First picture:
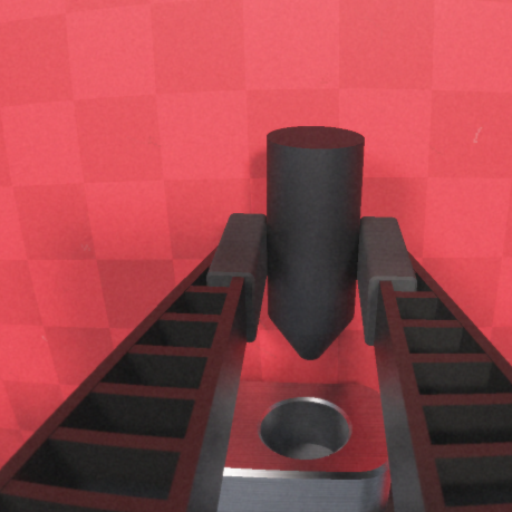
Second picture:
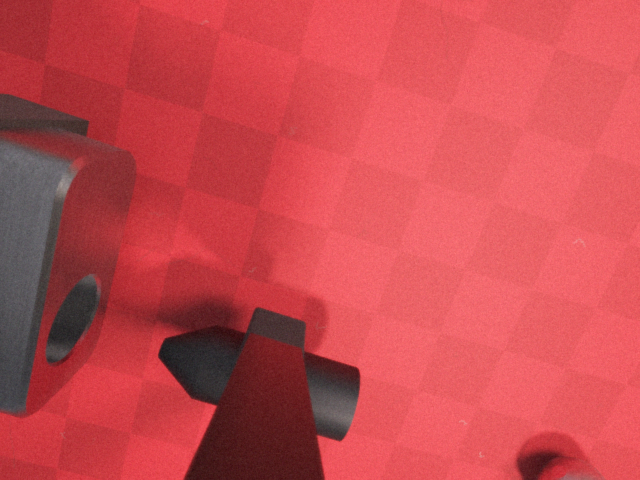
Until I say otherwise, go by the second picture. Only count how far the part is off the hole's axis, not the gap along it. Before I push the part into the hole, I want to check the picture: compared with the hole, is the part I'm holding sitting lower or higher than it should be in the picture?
lower

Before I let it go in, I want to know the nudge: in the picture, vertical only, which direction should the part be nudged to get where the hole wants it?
Up

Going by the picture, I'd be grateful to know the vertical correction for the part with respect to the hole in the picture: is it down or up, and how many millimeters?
Up, 0.7 mm

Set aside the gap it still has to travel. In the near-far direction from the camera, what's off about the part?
It's too far from the camera.

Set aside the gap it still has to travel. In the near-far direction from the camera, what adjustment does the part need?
Move it nearer the camera.
